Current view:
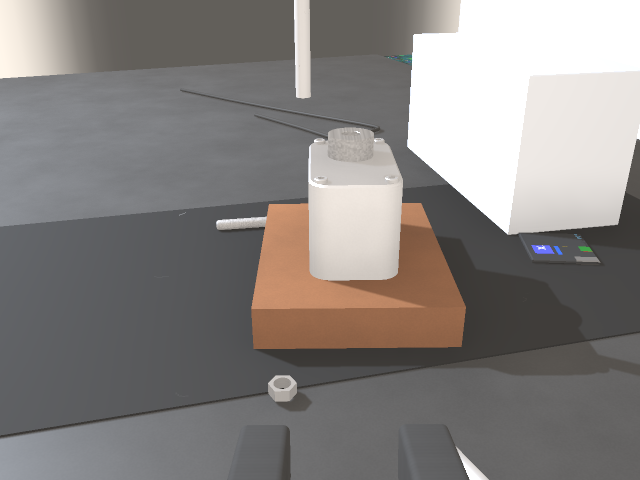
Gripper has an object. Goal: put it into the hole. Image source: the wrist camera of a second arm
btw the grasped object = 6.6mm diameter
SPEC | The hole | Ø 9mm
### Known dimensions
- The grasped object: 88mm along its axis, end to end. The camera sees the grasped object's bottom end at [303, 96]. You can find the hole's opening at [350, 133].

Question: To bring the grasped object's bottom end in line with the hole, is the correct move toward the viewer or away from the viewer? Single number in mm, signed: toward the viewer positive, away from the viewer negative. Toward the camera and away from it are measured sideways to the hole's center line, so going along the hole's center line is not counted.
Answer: -13.9
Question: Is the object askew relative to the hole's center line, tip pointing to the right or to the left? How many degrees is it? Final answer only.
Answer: Right, 0.1 degrees
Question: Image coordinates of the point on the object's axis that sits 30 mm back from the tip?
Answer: [302, 25]
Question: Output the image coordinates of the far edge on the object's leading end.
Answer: [303, 95]
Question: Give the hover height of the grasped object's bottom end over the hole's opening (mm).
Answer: 20.6 mm
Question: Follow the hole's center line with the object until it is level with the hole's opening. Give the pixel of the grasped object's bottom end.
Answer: [304, 141]
